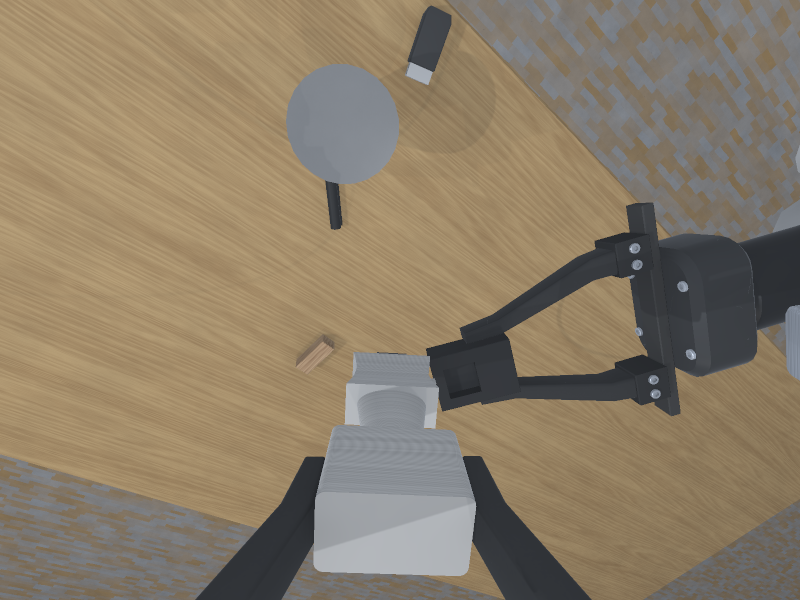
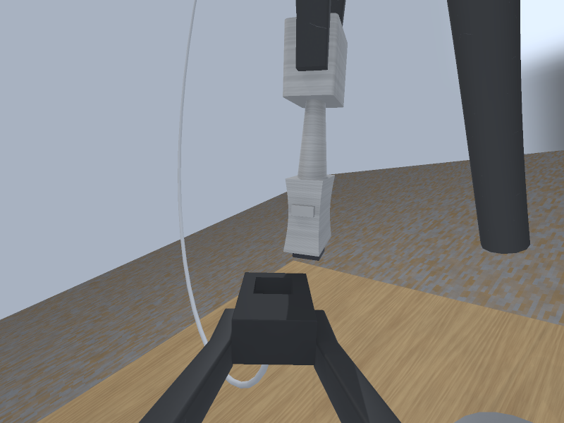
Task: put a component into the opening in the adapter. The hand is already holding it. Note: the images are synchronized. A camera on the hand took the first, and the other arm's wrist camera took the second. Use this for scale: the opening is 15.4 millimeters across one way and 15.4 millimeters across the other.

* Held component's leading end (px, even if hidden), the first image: [390, 366]
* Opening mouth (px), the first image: [462, 380]
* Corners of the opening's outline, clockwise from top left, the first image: [442, 370], [474, 362], [481, 391], [450, 399]
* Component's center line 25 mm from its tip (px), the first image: [391, 389]
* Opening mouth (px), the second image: [273, 285]
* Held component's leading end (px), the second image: [308, 254]
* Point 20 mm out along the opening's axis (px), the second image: [274, 237]
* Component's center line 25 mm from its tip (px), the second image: [311, 206]
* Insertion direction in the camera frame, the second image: [-0.03, 0.98, 0.19]
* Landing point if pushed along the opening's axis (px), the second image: [308, 259]
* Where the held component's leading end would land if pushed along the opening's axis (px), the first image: [390, 364]
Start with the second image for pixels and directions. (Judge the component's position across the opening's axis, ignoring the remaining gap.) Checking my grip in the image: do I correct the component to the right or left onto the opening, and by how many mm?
Left, 15.4 mm
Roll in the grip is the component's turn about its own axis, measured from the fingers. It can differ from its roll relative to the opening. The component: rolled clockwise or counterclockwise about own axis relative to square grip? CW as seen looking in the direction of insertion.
Clockwise
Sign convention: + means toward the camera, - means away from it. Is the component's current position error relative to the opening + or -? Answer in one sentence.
The error is -.
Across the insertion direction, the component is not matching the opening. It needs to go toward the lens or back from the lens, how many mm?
Toward the lens, 31.5 mm.
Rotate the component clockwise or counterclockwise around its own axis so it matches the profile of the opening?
Counterclockwise
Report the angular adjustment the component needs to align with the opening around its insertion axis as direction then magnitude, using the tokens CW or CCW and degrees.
CCW 19
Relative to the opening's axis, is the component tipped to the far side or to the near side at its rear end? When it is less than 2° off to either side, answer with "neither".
neither
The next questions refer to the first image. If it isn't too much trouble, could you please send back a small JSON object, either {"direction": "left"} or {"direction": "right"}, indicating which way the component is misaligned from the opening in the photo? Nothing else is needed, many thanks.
{"direction": "left"}
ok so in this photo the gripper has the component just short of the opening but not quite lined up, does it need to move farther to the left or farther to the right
farther to the right
